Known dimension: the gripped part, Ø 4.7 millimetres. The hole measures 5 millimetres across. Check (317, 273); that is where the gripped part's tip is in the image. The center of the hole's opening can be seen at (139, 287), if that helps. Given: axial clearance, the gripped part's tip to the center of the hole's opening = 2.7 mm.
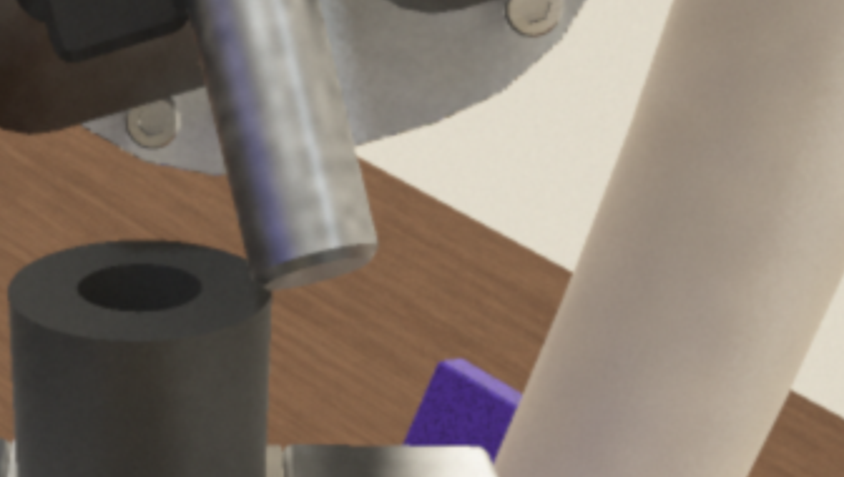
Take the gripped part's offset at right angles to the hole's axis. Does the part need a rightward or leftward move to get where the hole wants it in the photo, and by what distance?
Leftward, 7 mm

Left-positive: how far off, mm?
-7 mm

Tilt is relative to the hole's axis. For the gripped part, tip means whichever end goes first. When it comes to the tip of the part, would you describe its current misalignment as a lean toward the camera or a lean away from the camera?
Toward

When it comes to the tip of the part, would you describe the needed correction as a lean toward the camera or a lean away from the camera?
Away

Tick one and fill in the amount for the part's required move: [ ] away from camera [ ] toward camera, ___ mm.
Away from camera, 5 mm

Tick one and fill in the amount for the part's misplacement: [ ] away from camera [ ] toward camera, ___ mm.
Toward camera, 5 mm

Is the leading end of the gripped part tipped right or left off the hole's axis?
right

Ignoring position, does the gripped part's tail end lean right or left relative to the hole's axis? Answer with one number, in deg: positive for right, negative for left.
-15

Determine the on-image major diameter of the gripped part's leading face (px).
130 px

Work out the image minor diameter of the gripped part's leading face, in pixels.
20 px

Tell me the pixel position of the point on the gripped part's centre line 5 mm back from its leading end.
(285, 139)

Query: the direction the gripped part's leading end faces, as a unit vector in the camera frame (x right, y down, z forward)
[0.23, 0.97, -0.02]

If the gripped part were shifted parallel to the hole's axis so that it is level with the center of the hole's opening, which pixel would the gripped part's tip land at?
(314, 342)
